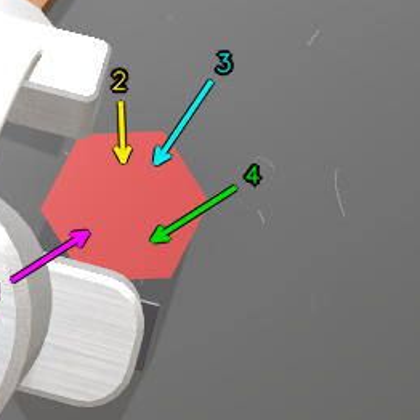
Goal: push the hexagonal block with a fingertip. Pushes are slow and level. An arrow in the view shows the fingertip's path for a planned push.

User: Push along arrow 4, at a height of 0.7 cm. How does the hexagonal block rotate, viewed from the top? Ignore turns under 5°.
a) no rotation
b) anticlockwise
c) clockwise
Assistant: c
